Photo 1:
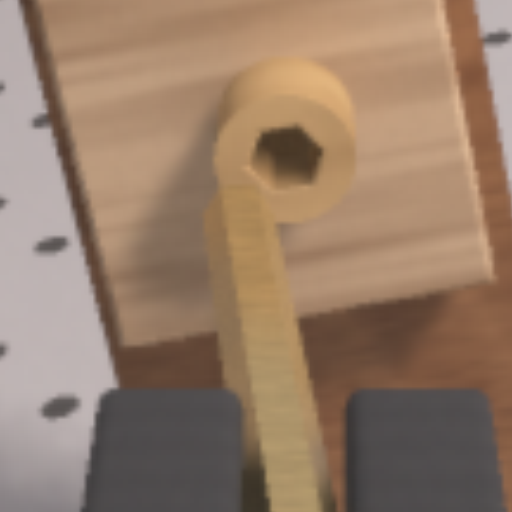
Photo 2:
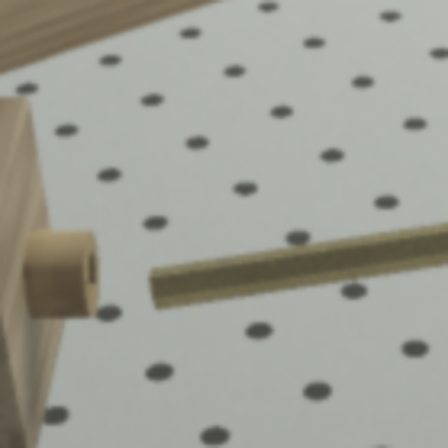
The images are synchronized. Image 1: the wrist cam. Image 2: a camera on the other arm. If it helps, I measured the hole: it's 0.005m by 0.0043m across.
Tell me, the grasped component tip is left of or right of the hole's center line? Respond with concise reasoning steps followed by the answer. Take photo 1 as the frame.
Tip at (237, 213), hole at (285, 160)
Gap along the axis ≈ 6.6 mm
Pushed straight in, it lands at (239, 167)
Its miss has a component of 45.4 px left
Scale that way ≈ 15.38 px/mm
Offset = 45.4 / 15.38 = 3.0 mm
So: left

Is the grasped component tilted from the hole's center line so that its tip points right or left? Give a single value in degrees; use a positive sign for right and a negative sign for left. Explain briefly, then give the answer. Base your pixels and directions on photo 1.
Tip at (237, 213)
30 mm back along its center line: (274, 422)
If it were straight, that would be at (226, 482)
The difference has a component of 46.4 px right
At about 19.85 px/mm, that's 46.4 / 19.85 = 2.3 mm
Its rear end leans asin(2.3 / 30) = 4° that way, so its tip points left
So: -4

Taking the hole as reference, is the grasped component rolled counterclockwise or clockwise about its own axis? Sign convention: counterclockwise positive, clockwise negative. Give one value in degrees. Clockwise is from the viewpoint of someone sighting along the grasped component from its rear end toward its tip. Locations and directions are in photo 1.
-11

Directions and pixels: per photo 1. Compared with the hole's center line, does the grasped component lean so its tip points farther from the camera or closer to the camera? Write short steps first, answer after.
Tip at (237, 213)
30 mm back along its center line: (274, 422)
If it were straight, that would be at (226, 482)
The difference has a component of 58.0 px closer to the camera
At about 17.14 px/mm, that's 58.0 / 17.14 = 3.4 mm
Its rear end leans asin(3.4 / 30) = 7° that way, so its tip points farther from the camera
So: farther

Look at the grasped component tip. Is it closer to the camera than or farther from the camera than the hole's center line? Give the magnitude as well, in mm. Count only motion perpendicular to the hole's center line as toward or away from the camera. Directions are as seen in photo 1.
0.6 mm farther
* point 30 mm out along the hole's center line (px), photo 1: (285, 404)
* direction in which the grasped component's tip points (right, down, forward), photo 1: [-0.08, -0.24, 0.97]
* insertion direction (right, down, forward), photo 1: [0.00, -0.35, 0.94]
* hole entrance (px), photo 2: (92, 274)
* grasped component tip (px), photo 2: (152, 289)
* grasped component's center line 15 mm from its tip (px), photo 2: (295, 267)
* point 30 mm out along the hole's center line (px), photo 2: (378, 268)
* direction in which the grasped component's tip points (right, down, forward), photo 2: [-0.99, 0.15, 0.03]
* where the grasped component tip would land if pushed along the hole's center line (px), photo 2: (88, 291)
